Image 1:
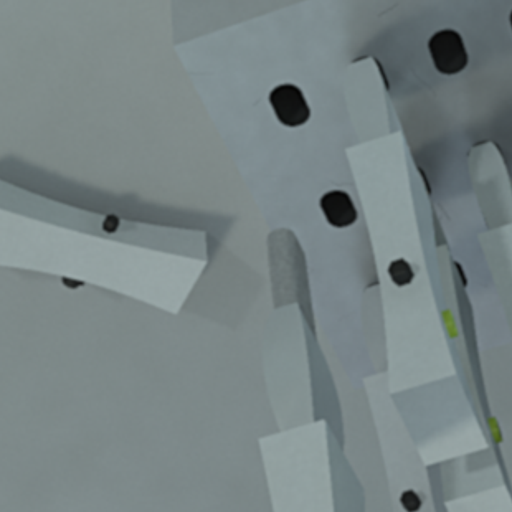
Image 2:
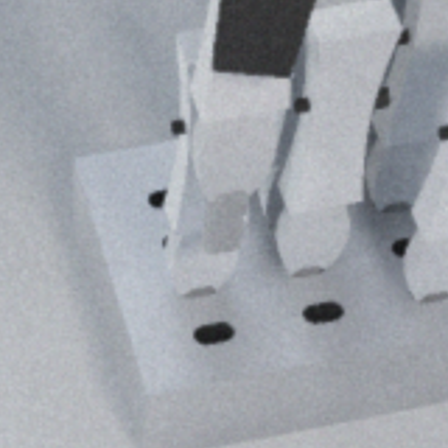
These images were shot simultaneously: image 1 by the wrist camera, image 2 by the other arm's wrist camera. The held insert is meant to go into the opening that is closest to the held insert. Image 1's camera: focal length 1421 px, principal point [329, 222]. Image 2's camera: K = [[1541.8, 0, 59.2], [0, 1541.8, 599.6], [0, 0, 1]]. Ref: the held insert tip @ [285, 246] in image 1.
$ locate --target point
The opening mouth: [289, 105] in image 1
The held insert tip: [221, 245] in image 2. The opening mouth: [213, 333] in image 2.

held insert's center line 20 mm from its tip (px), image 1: [304, 398]
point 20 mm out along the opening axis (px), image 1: [307, 225]
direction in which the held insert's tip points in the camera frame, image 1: [-0.11, -0.69, 0.72]
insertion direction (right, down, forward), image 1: [-0.11, -0.69, 0.72]
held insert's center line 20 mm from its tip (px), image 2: [234, 142]
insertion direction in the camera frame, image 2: [0.01, 0.47, 0.88]
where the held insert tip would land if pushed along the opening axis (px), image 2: [209, 346]
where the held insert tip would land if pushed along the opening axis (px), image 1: [267, 103]

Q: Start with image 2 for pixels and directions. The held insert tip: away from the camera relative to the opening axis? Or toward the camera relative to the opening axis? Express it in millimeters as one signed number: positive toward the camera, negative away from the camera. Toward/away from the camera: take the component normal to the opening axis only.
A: 2.6

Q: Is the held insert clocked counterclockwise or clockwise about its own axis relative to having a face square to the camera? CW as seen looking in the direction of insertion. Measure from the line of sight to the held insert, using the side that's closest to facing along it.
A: counterclockwise

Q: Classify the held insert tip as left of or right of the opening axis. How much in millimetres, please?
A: left, 0.5 mm
